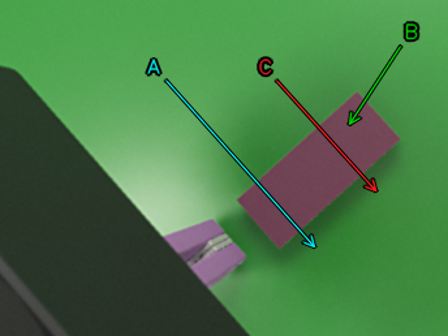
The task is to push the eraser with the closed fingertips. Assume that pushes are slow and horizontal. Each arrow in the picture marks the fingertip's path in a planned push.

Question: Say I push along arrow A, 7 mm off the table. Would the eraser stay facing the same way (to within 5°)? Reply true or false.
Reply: false
